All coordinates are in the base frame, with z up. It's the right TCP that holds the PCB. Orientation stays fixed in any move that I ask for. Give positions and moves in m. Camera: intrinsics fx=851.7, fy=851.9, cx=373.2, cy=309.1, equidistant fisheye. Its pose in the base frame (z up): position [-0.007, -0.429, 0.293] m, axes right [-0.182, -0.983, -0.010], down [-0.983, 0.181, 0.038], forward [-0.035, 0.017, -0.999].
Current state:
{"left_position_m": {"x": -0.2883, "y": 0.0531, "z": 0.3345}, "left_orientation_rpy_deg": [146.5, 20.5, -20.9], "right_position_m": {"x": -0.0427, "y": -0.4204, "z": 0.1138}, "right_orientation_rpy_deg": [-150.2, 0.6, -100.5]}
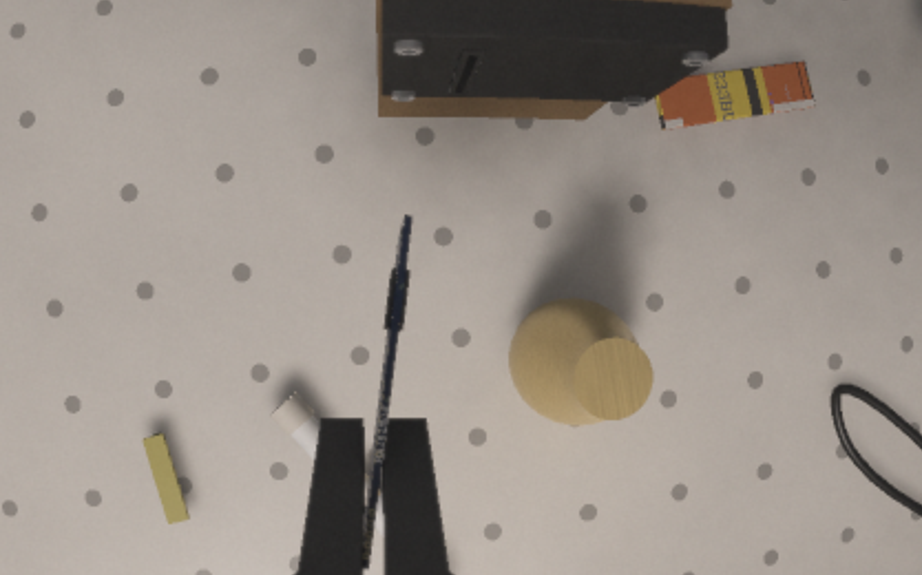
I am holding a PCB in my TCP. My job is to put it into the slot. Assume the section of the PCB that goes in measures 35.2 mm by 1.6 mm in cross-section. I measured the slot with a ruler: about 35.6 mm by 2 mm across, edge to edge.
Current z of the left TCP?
0.3345
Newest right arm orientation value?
[-150.2, 0.6, -100.5]
